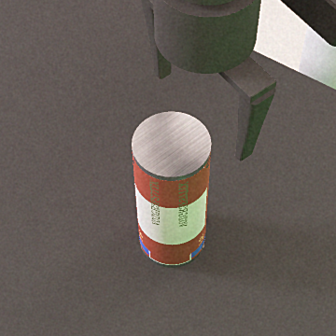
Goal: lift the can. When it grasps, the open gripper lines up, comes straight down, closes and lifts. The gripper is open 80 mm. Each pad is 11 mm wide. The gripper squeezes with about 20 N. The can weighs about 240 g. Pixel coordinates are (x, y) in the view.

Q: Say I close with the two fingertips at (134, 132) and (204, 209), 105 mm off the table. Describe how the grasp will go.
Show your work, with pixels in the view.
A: Way in: clear.
The fingers overlap it by 29 mm from their tips.
Width at the pads: 52 mm
Once gripped, the pads press on it head-on.
Weight: about 240 g
Center of mass: (171, 195), 3 mm horizontally from the middle of where it's gripped
The pads can hold that.
Answer: It's held firmly, and lifts cleanly.
